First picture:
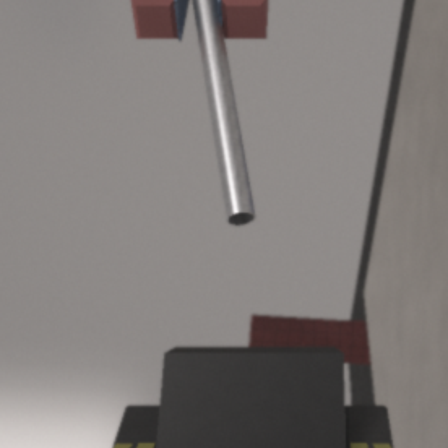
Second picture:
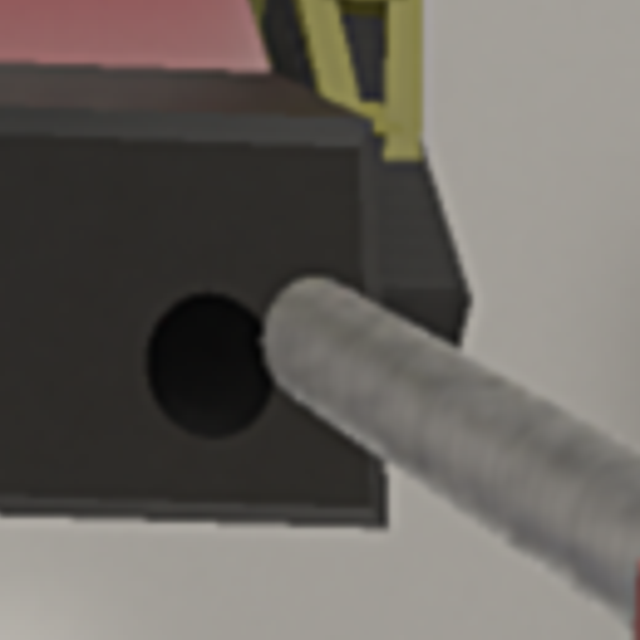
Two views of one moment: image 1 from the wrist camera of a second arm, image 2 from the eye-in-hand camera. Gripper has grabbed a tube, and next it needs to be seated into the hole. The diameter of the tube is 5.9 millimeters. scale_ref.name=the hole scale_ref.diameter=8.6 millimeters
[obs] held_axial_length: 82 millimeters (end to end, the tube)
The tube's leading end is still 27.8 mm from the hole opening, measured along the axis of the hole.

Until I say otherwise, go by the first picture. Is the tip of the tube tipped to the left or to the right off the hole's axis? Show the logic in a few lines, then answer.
Tip at (240, 218)
50 mm back along its center line: (209, 27)
If it were straight, that would be at (249, 20)
The difference has a component of 39.5 px to the left
At about 4.41 px/mm, that's 39.5 / 4.41 = 9.0 mm
Its tail end leans asin(9.0 / 50) = 10° that way, so its tip points to the right
Answer: right
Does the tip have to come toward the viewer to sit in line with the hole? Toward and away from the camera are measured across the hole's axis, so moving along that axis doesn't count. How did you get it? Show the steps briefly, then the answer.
The first picture: tip at (240, 218), hole at (238, 368)
The second picture: tip at (316, 340), hole at (210, 364)
Let g be the gap along the axis, d the offset away from the first picture's camera, and s the offset to the right in the first picture
s ≈ -0.6 mm
In the first picture it looks 28.7 mm out along the axis: 0.96 g - 0.27 d = 28.7
In the second picture it looks 2.8 mm out along the axis: 0.28 g + 0.75 d - 0.6 s = 2.8
Solving: g = 27.9 mm, d = -7.2 mm
Answer: no
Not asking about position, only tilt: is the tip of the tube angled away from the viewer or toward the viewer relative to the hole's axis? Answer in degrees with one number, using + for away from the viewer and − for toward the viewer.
-2
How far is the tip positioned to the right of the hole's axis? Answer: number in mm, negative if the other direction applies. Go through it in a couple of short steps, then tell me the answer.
Tip at (240, 218), hole at (238, 368)
Gap along the axis ≈ 27.8 mm
Pushed straight in, it lands at (235, 357)
Its miss has a component of 3.3 px to the left
Scale that way ≈ 5.42 px/mm
Offset = 3.3 / 5.42 = 0.6 mm
Answer: -0.6
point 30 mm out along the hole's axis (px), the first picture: (243, 224)
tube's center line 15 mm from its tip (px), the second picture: (458, 427)
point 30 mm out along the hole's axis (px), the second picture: (332, 510)
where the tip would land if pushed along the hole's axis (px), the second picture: (209, 241)
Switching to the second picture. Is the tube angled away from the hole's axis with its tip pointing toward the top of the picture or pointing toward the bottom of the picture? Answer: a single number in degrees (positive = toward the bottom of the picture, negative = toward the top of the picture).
-2
